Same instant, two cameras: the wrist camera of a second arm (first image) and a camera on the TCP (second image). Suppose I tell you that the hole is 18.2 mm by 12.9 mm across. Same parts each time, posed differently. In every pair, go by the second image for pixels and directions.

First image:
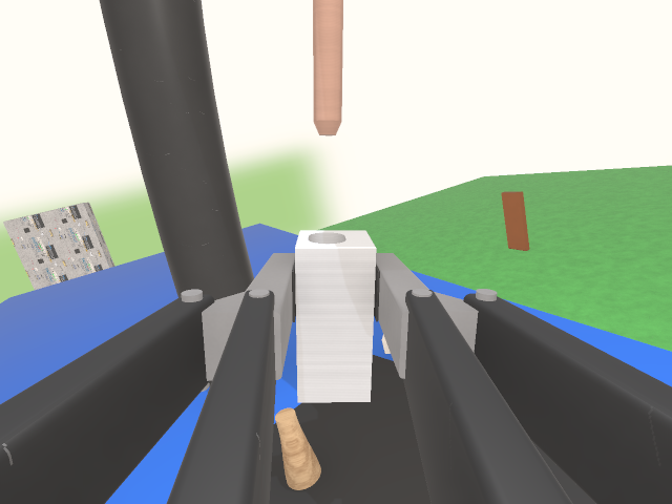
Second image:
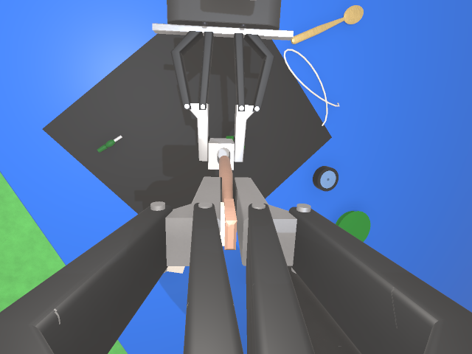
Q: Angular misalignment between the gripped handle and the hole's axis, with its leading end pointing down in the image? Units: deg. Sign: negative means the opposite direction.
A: 0
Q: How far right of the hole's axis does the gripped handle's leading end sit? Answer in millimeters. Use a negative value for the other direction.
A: 0
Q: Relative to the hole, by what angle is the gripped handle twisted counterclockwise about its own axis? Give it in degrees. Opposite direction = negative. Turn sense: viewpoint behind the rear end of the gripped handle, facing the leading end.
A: 0
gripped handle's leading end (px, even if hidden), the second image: (224, 162)
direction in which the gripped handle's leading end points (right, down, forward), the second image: [-0.05, -0.22, 0.97]

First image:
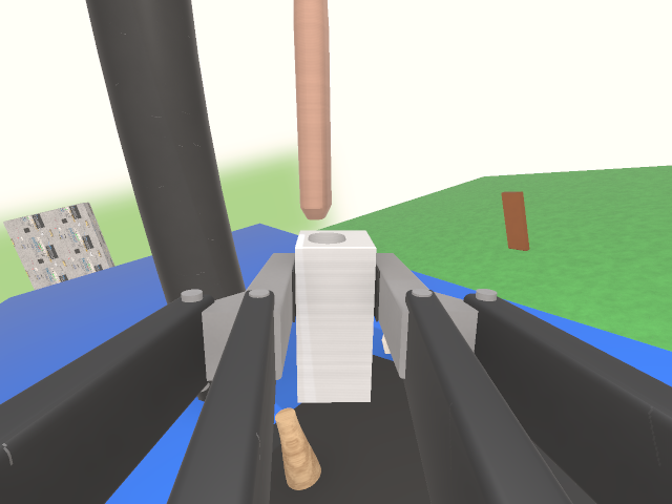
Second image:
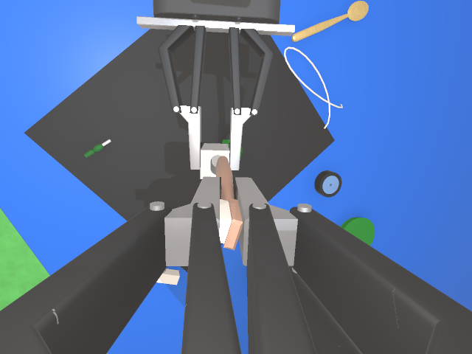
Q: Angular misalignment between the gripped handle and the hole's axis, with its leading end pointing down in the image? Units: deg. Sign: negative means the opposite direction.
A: 0
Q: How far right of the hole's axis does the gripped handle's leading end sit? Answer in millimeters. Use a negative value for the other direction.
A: 4
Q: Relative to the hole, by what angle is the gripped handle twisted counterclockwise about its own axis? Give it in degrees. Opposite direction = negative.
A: -15
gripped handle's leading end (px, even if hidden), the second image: (221, 163)
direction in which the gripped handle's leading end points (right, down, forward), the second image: [-0.08, -0.22, 0.97]

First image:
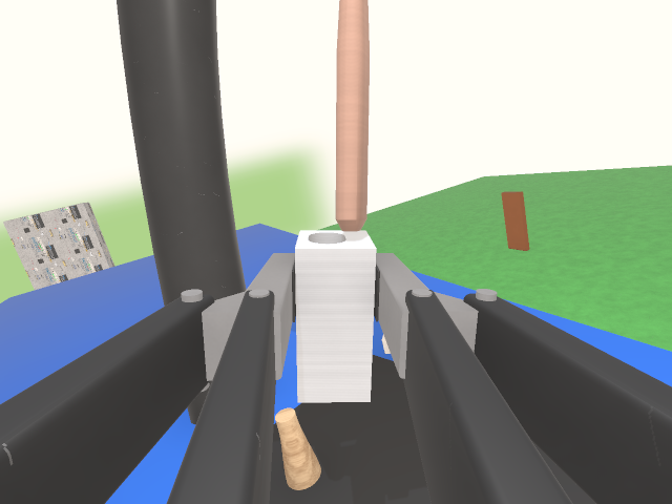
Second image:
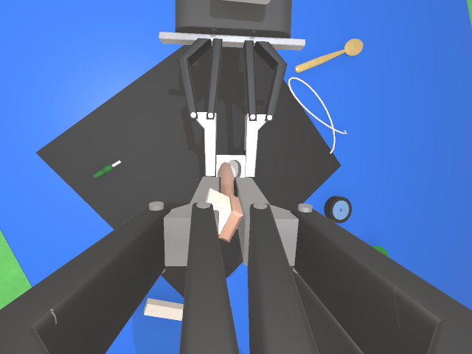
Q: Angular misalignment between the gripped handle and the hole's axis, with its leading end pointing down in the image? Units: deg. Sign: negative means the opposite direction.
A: -6
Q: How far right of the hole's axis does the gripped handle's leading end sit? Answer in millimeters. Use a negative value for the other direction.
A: -8
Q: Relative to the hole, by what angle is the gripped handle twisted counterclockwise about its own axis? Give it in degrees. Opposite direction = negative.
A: -25
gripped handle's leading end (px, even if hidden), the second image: (224, 169)
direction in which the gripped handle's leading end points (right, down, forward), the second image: [-0.06, -0.16, 0.99]

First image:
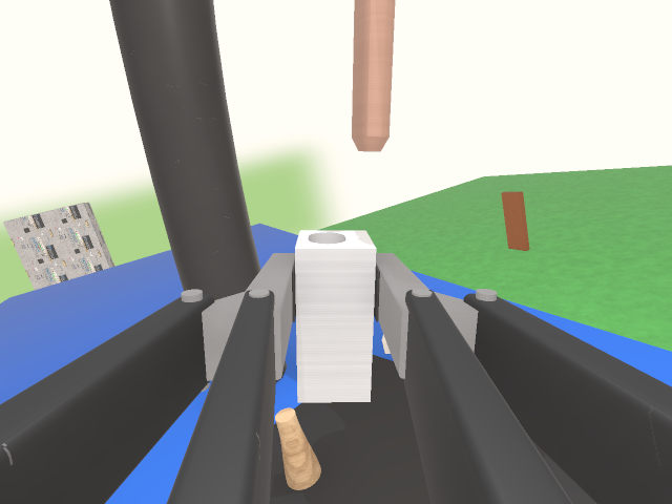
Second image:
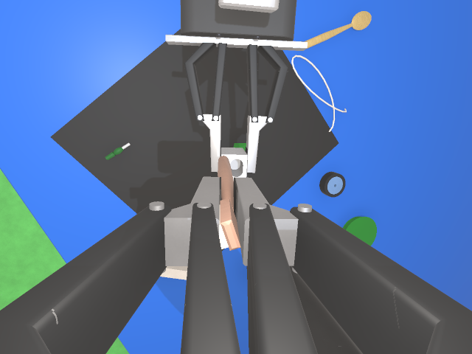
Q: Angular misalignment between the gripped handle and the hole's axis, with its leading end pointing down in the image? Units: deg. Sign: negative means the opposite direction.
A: 0
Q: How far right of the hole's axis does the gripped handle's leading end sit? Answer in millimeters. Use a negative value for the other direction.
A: -12
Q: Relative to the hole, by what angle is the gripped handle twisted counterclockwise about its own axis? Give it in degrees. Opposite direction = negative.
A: 19
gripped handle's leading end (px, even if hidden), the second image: (224, 162)
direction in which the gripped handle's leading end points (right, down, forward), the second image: [-0.05, -0.22, 0.97]

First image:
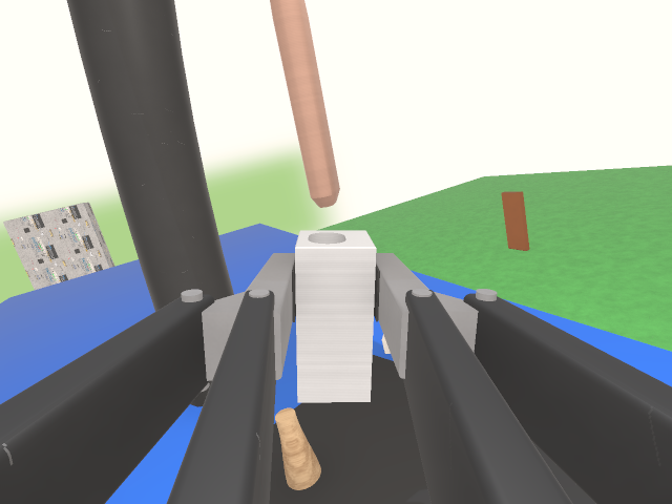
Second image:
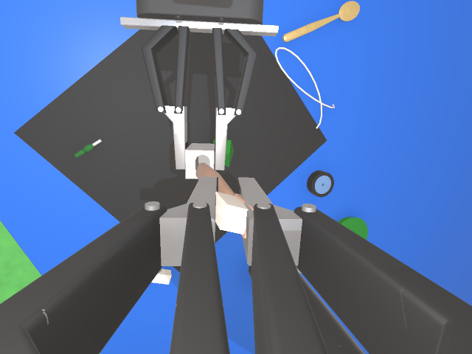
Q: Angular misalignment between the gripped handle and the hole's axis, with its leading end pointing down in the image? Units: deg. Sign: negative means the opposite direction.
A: 4
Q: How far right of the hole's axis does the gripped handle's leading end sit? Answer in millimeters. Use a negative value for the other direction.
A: 0
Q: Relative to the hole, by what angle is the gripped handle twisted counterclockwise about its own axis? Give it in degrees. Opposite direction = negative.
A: -16
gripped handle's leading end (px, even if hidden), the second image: (201, 170)
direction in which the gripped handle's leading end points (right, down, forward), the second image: [-0.25, -0.15, 0.96]
